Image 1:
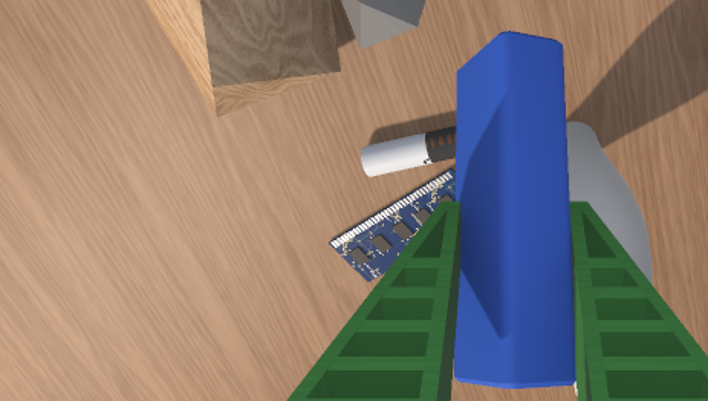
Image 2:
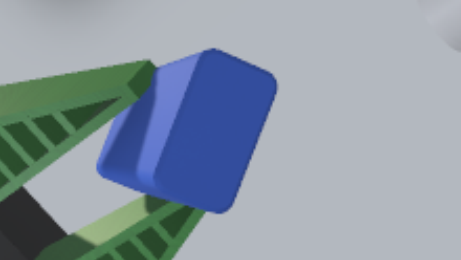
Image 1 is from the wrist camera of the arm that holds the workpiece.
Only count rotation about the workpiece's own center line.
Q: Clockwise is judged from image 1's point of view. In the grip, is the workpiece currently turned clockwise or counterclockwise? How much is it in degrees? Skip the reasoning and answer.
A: 26° clockwise

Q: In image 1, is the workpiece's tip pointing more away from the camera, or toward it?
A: Away
